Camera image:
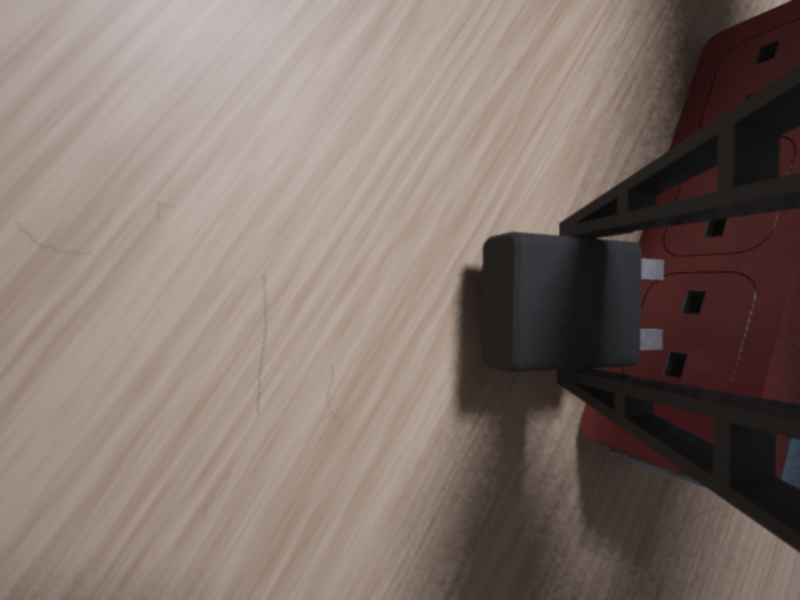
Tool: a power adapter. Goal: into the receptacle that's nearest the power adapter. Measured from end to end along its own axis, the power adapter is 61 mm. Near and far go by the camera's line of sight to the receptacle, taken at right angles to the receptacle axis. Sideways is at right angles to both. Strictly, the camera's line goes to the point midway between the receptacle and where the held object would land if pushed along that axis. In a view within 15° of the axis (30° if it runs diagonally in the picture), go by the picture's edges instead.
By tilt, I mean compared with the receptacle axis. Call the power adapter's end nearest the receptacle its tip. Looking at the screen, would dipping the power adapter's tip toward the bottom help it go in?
Yes
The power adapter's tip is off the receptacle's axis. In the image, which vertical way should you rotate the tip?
Down
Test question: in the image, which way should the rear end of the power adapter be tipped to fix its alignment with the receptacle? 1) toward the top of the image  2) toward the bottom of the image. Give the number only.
1
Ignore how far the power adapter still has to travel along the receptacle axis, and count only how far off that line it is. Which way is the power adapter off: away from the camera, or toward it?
away
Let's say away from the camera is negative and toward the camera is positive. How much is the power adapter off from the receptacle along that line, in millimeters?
-5.1 mm
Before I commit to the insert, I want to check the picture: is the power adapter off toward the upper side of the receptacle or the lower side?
It's off toward the upper side in the picture.
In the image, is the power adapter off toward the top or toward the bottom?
Top
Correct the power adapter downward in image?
Yes
